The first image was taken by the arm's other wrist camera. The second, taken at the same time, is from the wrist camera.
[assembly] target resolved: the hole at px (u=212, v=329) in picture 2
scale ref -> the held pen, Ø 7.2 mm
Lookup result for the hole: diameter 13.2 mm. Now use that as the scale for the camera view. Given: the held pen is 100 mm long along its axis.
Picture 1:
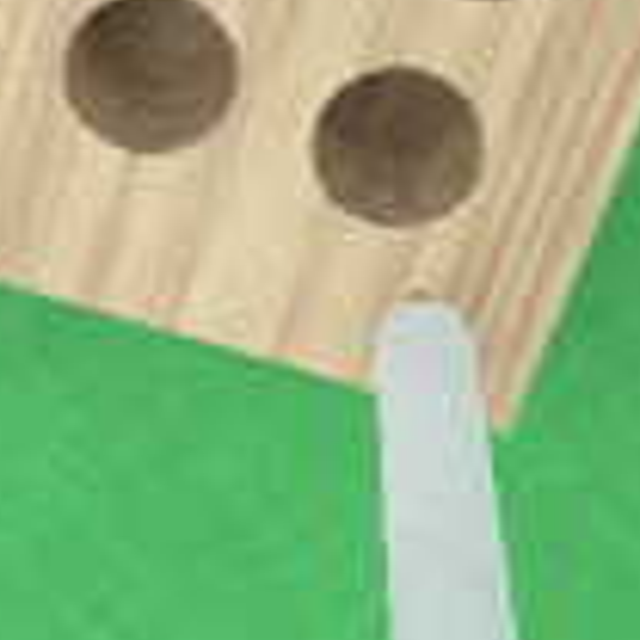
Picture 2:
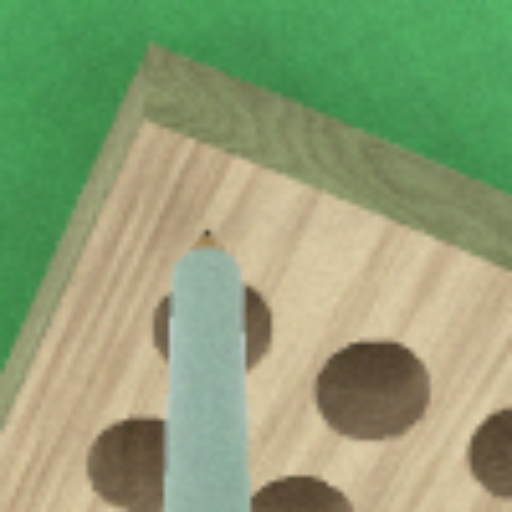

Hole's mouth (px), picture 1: (398, 150)
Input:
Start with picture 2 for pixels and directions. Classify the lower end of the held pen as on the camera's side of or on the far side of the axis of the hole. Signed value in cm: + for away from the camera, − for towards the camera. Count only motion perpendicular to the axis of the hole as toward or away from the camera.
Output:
-1.2
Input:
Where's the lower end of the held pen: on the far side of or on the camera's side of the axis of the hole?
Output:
Camera's side
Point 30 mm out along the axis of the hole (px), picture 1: (412, 290)
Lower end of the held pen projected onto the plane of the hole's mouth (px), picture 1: (418, 291)
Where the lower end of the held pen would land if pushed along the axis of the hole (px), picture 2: (206, 232)
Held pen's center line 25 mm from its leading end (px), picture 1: (432, 424)
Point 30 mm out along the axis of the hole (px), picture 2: (213, 477)
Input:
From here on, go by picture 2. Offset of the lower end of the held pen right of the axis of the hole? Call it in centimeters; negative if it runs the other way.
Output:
-0.1
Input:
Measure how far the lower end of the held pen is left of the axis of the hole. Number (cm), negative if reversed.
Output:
0.1
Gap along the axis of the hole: 0.0 cm
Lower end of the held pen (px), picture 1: (418, 292)
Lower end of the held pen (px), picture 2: (206, 233)
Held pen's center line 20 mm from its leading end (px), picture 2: (207, 321)
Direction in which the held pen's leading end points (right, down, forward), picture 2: [0.00, -0.65, 0.76]
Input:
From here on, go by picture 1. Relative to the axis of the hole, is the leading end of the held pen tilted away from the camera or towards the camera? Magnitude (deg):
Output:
0 degrees
